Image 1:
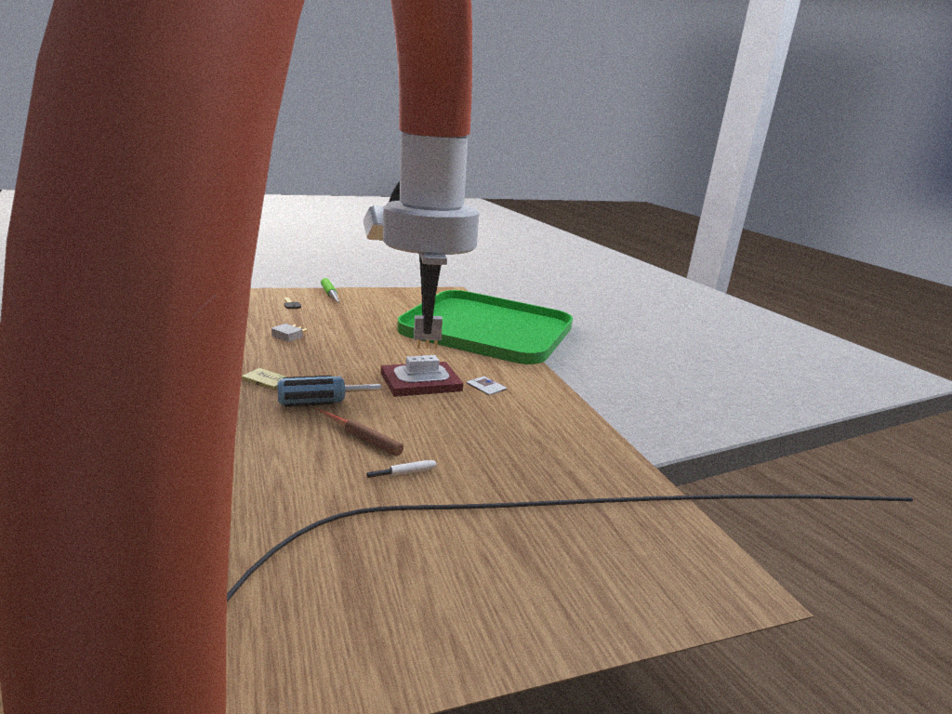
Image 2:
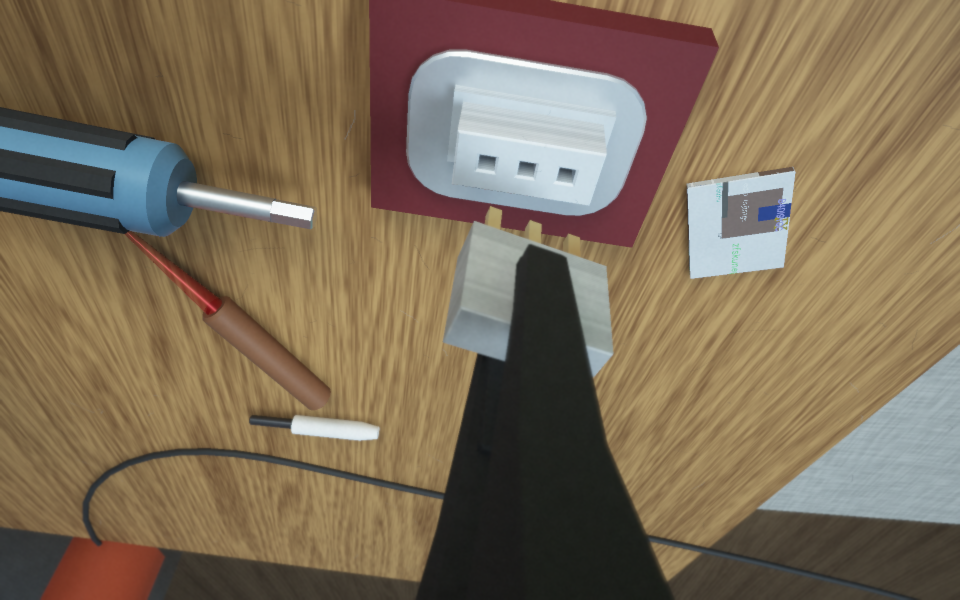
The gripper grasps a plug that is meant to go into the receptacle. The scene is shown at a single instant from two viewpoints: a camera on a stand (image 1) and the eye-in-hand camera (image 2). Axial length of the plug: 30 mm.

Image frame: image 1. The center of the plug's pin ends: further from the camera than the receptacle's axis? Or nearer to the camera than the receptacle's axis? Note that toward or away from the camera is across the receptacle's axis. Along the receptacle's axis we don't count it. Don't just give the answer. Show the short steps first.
Image 1: tip at (427, 348), receptacle at (422, 358)
Image 2: tip at (533, 226), receptacle at (526, 170)
Let g be the gap along the axis, d the offset away from image 1's camera, and s the offset to the right in image 1
s ≈ 3.5 mm
In image 1 it looks 9.7 mm out along the axis: 0.92 g + 0.39 d = 9.7
In image 2 it looks 10.4 mm out along the axis: 0.58 g - 0.73 d + 0.36 s = 10.4
Solving: g = 11.9 mm, d = -3.1 mm
Answer: nearer

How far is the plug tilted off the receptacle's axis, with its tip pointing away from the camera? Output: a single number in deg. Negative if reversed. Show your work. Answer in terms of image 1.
If it were straight, the plug would be seen about 68° from end-on
It's seen about 70° from end-on
Its tail end leans 70 - 68 = 2° further from the camera, so its tip points nearer to the camera
Answer: -2

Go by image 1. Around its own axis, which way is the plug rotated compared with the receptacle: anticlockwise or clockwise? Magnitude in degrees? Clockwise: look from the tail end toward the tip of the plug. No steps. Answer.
12° clockwise
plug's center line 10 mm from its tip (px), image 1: (427, 338)
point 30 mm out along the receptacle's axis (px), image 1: (424, 328)
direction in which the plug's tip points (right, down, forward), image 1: [-0.07, 0.93, 0.35]
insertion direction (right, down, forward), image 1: [-0.10, 0.92, 0.38]
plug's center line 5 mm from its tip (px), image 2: (532, 243)
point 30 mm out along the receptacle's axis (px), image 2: (520, 278)
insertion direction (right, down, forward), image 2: [0.08, -0.74, 0.67]
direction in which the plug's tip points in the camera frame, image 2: [0.08, -0.71, 0.70]
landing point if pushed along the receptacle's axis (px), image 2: (534, 188)
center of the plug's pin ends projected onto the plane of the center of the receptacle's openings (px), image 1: (426, 359)

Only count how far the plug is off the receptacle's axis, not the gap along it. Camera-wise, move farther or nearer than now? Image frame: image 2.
Nearer

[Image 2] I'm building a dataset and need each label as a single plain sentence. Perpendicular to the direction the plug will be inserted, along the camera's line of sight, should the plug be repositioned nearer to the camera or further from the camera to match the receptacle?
It should be repositioned nearer to the camera.
